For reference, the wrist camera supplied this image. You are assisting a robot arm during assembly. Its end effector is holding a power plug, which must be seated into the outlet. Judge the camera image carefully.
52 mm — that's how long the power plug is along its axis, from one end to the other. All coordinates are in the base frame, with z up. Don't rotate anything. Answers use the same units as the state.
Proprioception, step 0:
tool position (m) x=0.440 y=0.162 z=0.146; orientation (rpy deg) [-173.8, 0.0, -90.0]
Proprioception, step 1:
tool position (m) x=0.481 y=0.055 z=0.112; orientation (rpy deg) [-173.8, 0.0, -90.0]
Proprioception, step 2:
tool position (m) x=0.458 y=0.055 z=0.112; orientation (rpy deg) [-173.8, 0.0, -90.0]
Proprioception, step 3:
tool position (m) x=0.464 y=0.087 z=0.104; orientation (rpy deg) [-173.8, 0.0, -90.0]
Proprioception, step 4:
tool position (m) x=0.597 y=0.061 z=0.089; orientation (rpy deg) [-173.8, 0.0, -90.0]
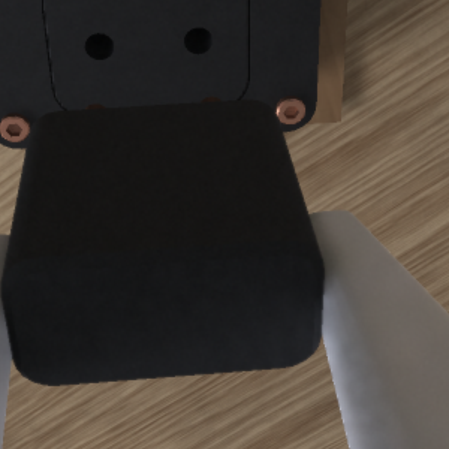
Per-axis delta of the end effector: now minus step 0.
x=0.157 y=-0.101 z=-0.057
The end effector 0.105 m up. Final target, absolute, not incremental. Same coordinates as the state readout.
x=0.597 y=0.061 z=0.194
